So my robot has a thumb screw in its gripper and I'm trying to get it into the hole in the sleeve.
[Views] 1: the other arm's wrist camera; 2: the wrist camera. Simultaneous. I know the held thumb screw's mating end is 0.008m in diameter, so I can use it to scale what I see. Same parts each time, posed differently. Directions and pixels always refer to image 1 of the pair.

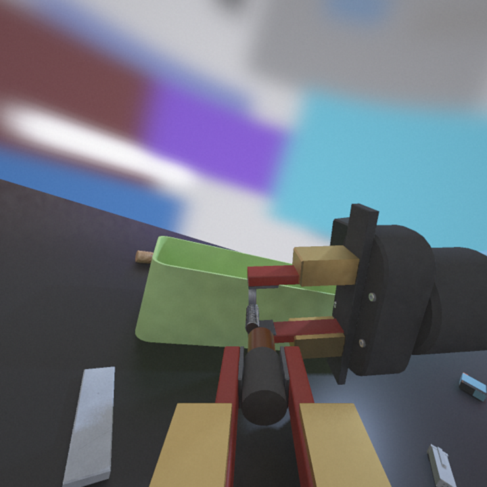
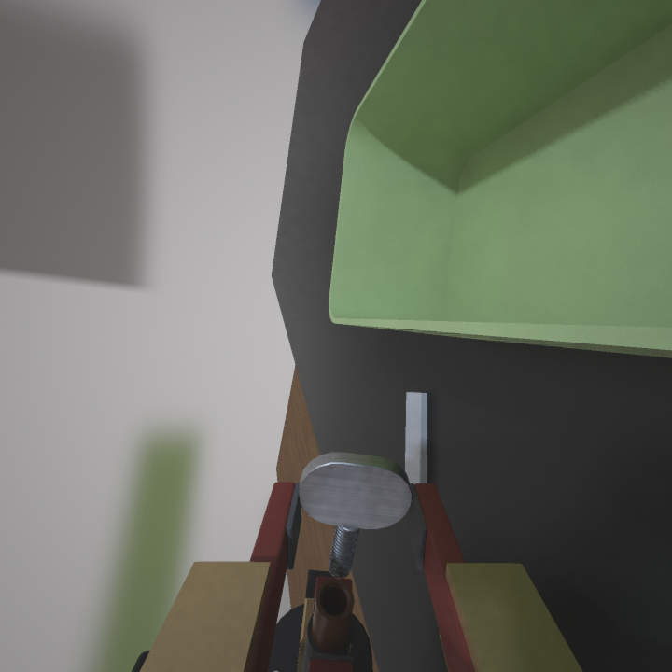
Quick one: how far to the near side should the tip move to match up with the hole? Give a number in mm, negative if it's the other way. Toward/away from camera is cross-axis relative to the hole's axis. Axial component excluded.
0

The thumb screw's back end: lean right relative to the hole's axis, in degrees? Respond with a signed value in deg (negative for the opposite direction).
0.0

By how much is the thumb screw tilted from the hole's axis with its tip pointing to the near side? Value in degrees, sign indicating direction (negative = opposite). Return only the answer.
+1.9

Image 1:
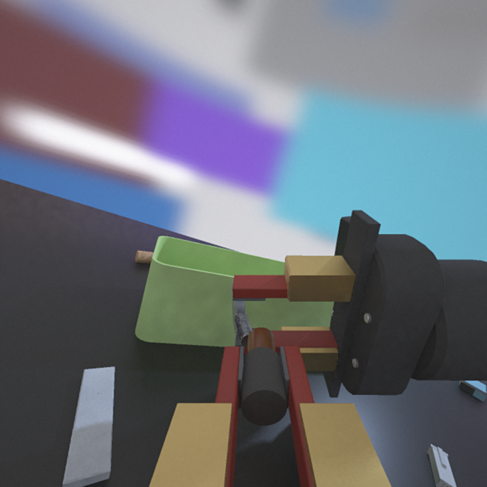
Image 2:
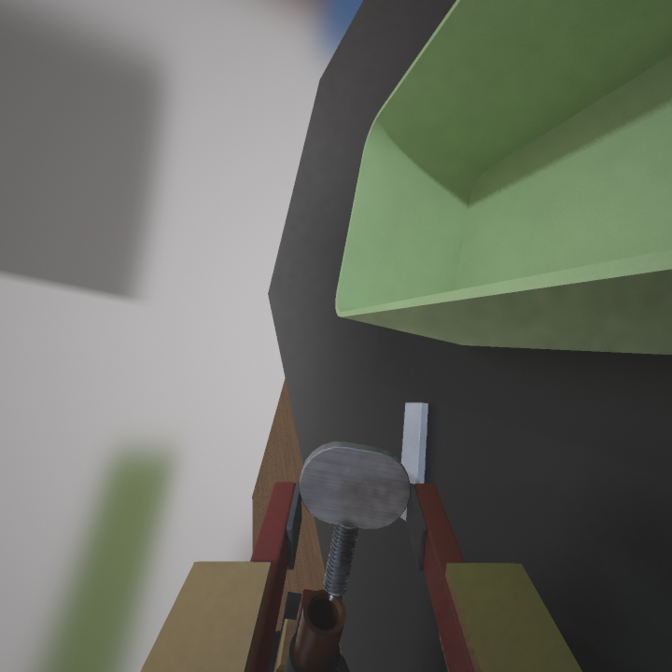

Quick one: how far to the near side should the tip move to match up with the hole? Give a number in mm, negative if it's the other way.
+3

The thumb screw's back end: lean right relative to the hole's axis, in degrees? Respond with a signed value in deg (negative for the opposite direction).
-12.5

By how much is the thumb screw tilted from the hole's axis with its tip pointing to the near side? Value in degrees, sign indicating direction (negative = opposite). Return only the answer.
-0.4

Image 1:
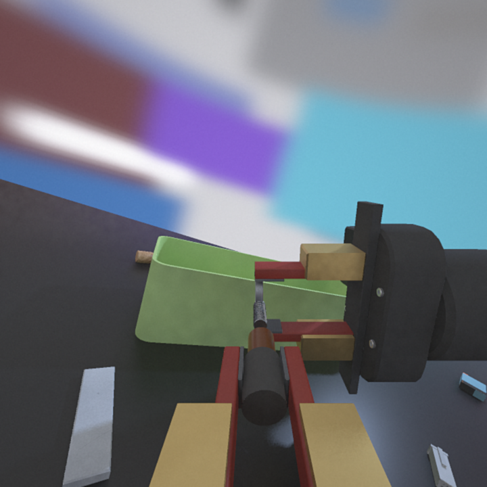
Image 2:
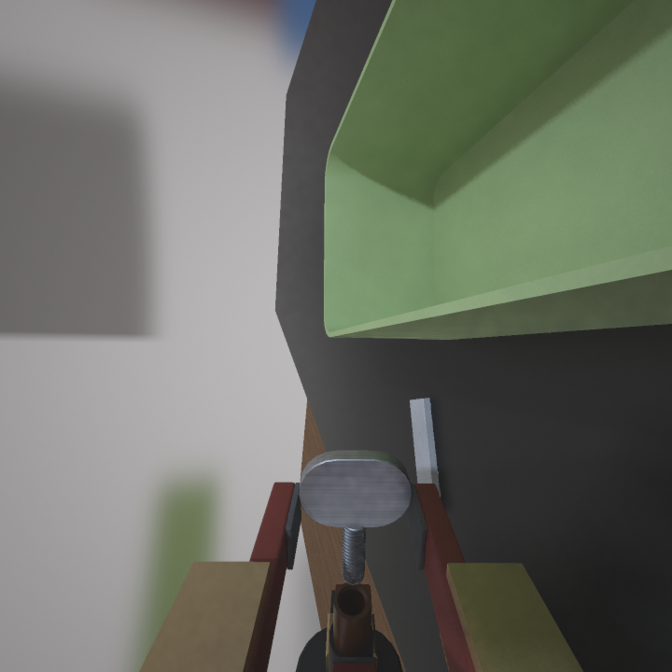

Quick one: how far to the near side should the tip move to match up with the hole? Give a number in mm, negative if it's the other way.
0

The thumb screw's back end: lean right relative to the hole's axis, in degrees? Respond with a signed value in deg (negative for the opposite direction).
0.0

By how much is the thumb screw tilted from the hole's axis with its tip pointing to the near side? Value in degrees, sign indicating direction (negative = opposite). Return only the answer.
0.0

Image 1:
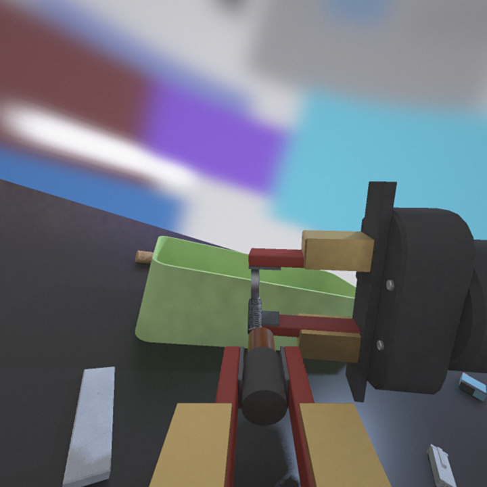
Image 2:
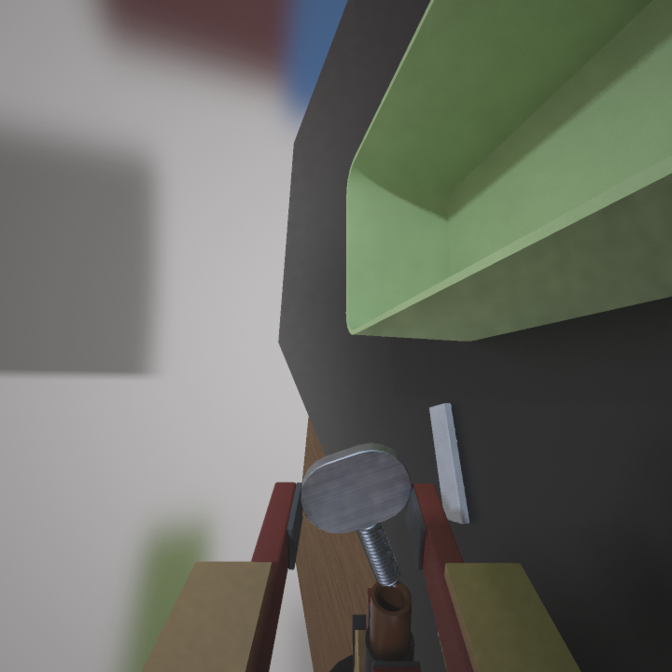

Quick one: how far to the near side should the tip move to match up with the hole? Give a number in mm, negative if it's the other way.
0

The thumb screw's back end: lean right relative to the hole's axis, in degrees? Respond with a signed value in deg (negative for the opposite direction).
+1.3

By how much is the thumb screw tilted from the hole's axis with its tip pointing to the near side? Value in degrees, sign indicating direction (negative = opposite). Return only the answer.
-20.5
